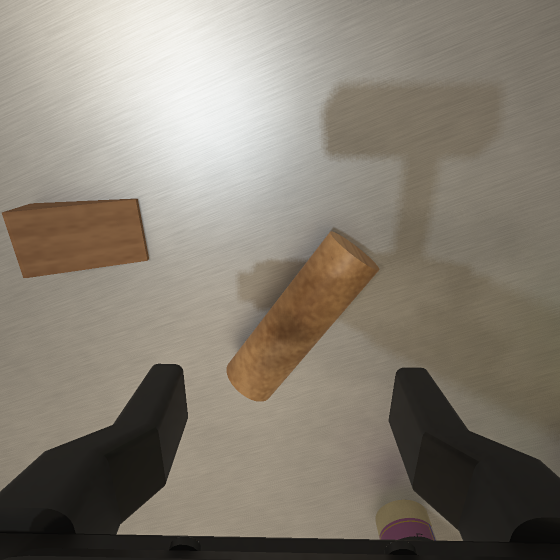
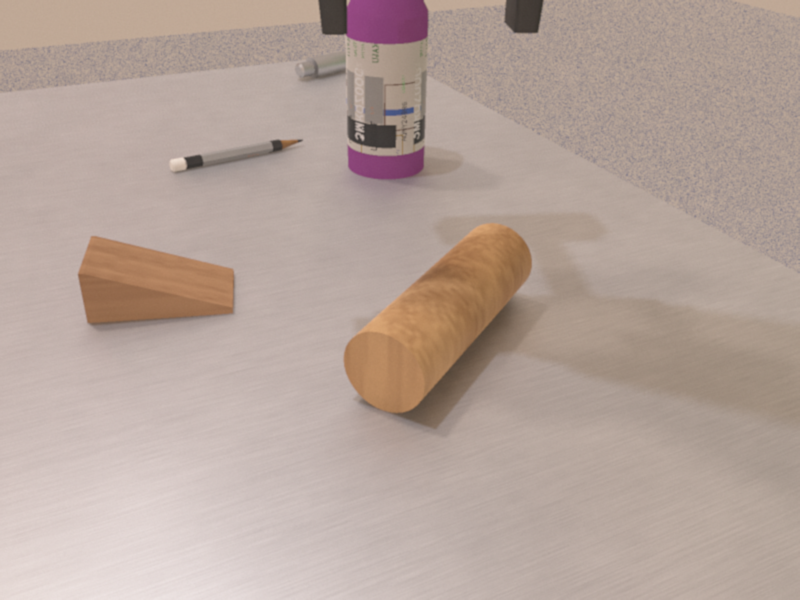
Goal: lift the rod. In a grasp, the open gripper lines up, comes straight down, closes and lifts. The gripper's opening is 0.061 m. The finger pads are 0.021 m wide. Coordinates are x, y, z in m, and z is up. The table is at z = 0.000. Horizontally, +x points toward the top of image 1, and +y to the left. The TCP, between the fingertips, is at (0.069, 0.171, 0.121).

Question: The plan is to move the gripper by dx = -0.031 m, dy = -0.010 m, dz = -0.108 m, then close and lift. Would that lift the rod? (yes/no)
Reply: yes

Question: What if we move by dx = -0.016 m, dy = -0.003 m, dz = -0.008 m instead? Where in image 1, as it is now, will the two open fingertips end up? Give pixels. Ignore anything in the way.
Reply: (205, 418) and (389, 421)

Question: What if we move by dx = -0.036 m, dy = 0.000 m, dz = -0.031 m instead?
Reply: (212, 415) and (362, 417)

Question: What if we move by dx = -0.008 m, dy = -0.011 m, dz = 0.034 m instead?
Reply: (203, 525) and (479, 530)
